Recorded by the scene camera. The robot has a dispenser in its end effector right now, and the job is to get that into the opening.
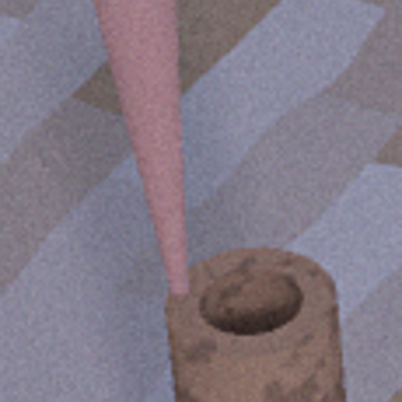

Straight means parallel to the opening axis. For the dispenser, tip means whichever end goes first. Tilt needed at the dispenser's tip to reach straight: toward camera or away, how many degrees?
Toward, 1.8°

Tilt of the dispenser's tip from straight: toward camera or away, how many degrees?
Away, 1.8°

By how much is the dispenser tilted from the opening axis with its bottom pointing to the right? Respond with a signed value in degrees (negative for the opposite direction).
1.9

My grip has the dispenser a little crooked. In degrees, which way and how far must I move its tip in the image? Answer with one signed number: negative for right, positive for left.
1.9°

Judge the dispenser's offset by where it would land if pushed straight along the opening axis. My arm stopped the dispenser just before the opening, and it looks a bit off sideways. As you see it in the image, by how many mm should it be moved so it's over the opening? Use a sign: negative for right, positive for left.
-5.8 mm

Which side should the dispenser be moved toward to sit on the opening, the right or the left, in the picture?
right

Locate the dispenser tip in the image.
x=179, y=289

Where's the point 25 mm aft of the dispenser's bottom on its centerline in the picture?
x=144, y=59

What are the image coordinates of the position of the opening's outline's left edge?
x=199, y=307

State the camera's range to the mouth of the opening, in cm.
42.0 cm

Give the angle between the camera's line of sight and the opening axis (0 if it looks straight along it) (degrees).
50.0 degrees

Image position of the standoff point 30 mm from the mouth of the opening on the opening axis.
x=223, y=16

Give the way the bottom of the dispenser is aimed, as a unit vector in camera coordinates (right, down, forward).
[-0.01, 0.78, 0.62]

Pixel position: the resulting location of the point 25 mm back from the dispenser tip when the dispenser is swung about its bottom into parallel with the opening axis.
x=153, y=52

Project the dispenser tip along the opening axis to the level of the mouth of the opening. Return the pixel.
x=181, y=303

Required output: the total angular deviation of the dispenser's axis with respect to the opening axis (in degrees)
2.6 degrees
